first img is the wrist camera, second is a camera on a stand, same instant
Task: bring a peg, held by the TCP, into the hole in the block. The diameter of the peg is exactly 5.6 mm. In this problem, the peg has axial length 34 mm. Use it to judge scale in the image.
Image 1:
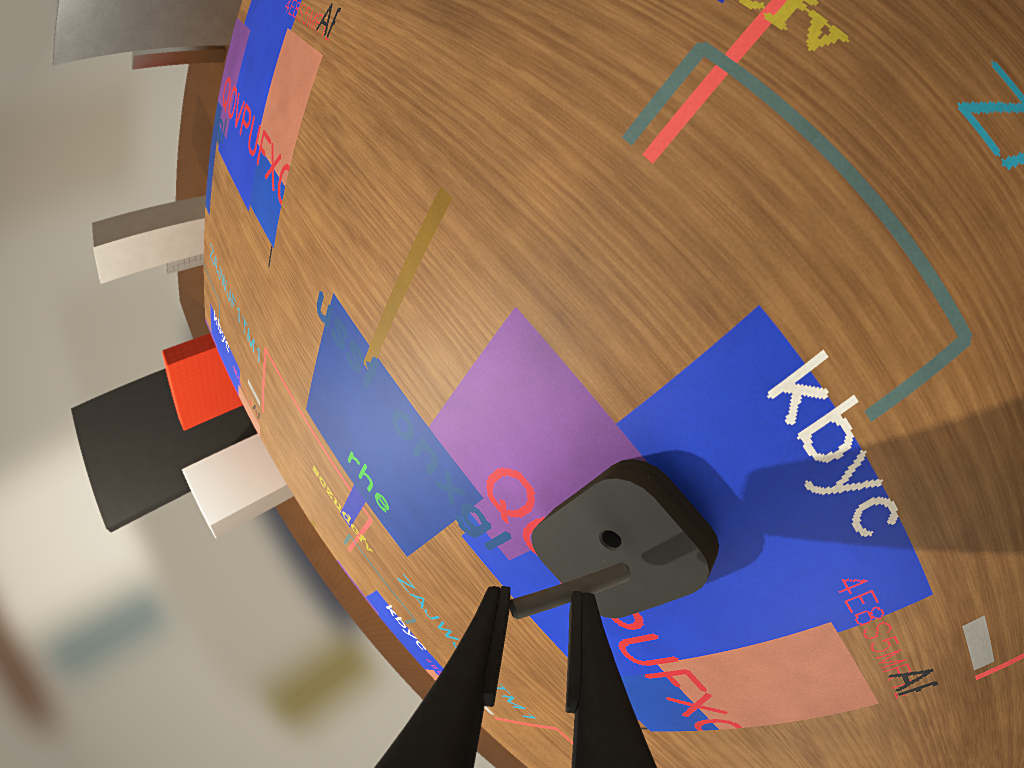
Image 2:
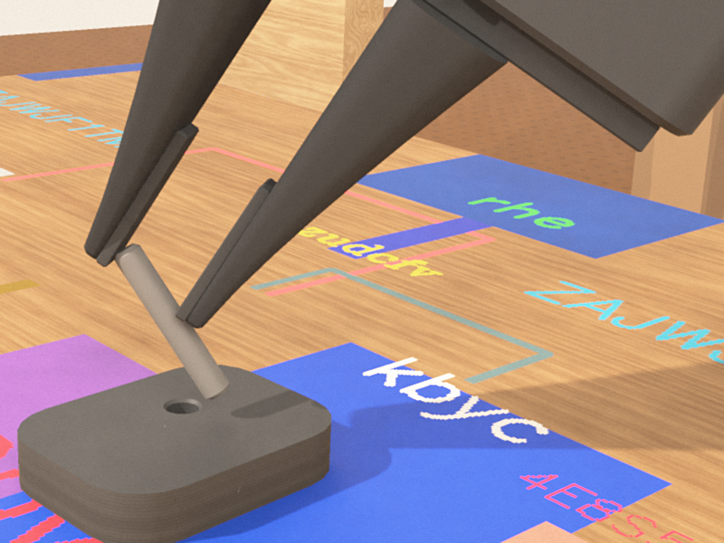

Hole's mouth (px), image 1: (610,540)
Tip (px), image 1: (626,570)
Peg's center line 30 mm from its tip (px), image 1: (524,606)
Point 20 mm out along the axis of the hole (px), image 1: (574,586)
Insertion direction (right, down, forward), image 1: [0.61, -0.34, 0.72]
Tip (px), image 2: (219,393)
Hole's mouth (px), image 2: (182,406)
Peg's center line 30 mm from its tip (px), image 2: (135,265)
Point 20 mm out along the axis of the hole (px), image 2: (183,311)
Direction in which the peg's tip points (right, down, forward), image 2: [0.51, 0.83, 0.21]
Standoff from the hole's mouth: 5.0 mm
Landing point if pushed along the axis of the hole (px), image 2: (219,417)
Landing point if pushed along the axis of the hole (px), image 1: (634,559)
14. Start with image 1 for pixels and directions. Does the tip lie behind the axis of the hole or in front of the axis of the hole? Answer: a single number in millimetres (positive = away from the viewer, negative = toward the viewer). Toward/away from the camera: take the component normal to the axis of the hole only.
1.0
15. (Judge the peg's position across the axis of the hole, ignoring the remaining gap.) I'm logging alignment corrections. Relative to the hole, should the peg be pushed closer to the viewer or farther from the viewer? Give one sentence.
It should be pushed closer to the viewer.
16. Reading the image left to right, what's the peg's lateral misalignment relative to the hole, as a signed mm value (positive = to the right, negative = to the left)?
+8.9 mm
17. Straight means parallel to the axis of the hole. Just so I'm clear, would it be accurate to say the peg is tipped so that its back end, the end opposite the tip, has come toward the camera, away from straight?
No
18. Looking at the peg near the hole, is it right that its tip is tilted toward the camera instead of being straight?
Yes
